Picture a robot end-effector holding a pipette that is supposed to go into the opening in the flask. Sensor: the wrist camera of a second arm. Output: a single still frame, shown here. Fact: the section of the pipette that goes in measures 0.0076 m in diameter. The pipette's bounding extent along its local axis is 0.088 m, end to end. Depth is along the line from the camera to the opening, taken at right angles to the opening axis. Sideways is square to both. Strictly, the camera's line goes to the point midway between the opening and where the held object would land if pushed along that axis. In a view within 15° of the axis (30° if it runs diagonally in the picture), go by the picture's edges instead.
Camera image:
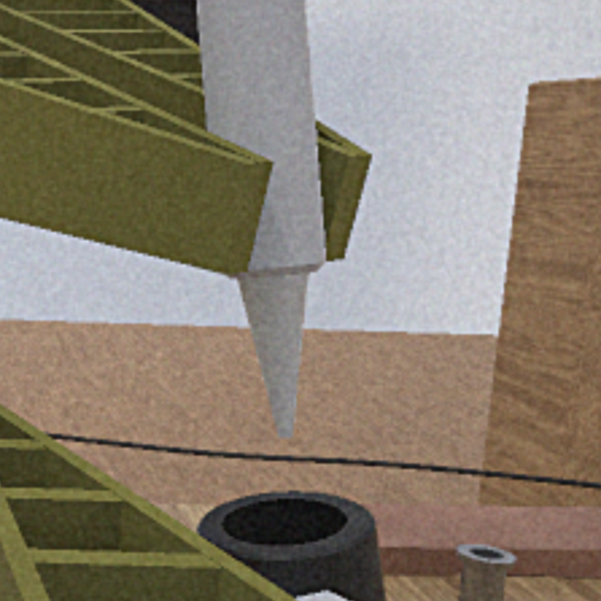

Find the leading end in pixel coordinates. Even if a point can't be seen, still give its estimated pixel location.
(285, 437)
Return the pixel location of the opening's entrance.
(282, 521)
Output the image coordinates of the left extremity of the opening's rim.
(221, 524)
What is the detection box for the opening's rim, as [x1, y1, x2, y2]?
[221, 498, 347, 545]
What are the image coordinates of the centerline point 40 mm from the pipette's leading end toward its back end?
(256, 86)
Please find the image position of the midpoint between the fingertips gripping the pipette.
(298, 214)
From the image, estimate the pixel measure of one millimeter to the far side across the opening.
3.4
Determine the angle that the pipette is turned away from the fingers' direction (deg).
67 degrees
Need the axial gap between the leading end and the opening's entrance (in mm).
10.9 mm
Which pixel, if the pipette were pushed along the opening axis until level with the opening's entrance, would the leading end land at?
(299, 526)
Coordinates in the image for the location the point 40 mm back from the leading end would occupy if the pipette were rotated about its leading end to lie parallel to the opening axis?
(232, 88)
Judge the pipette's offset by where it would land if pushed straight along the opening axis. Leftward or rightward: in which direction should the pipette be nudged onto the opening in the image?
Leftward
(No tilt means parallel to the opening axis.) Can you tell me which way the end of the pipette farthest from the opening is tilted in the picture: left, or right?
Right
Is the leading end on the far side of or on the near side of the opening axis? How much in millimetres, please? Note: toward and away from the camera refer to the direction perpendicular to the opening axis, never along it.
near side, 1.6 mm
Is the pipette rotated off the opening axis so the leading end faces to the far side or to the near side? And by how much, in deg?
near side, 8 degrees
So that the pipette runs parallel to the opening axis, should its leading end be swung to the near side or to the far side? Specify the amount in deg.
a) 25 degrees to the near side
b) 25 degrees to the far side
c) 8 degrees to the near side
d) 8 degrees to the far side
d
